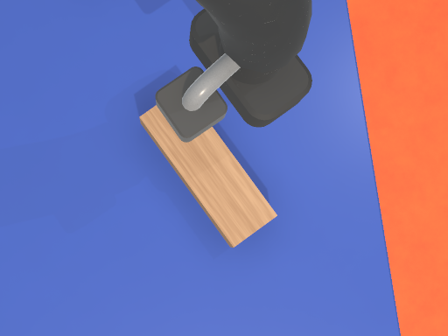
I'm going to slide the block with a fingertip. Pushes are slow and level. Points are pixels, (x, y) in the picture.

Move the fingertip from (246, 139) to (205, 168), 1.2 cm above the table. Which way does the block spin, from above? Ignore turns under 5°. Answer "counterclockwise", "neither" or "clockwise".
neither
